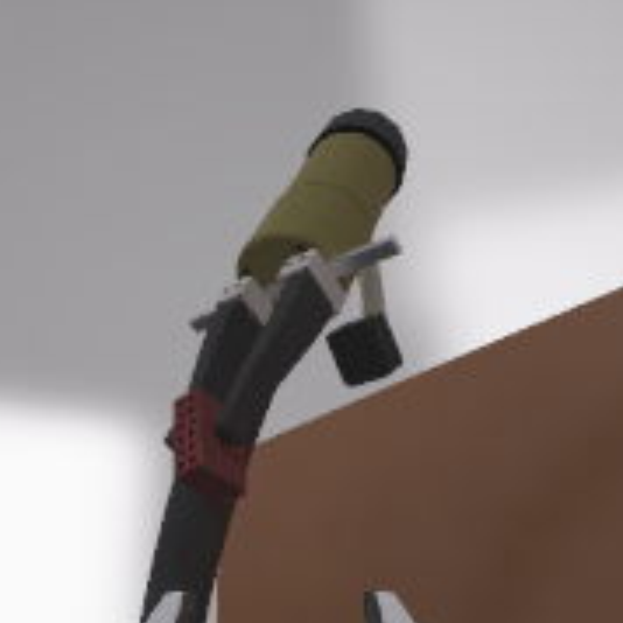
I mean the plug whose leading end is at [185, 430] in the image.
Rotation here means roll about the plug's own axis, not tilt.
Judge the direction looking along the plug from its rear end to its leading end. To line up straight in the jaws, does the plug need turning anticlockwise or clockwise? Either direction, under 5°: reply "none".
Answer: Anticlockwise
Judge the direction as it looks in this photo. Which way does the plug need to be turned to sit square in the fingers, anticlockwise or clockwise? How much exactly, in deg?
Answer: Clockwise, 13°
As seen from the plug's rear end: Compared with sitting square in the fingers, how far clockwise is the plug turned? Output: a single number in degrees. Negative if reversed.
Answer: 13
